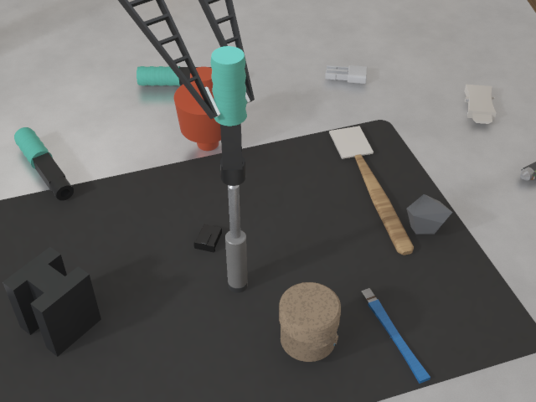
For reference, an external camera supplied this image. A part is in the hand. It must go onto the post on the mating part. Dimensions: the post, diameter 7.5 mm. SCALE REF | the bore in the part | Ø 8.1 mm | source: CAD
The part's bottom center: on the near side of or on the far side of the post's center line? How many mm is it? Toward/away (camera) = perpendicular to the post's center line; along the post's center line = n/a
near side, 5.4 mm
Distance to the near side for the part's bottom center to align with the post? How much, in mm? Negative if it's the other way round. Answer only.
-5.4
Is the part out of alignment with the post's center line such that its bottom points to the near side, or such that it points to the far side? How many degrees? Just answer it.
0°
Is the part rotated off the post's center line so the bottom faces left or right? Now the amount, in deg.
0°
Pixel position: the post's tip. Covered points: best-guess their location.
(233, 183)
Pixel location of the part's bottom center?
(233, 177)
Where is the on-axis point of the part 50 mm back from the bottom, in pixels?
(230, 116)
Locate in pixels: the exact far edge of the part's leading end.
(232, 169)
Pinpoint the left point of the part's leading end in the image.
(220, 178)
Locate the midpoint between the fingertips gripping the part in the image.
(232, 109)
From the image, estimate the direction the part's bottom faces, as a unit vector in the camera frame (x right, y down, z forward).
[0.00, 0.72, 0.70]
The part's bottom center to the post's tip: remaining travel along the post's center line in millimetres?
9.9 mm
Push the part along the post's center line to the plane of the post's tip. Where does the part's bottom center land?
(233, 188)
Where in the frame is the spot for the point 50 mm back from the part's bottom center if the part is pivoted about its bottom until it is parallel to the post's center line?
(230, 116)
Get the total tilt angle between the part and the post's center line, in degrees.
0°
